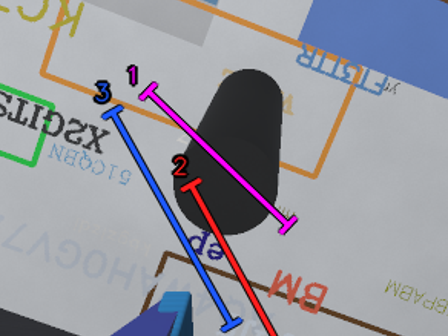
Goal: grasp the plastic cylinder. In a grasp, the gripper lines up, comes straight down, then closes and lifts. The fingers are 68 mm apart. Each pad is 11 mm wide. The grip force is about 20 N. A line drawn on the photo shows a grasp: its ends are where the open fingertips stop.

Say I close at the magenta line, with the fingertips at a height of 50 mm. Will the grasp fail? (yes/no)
no
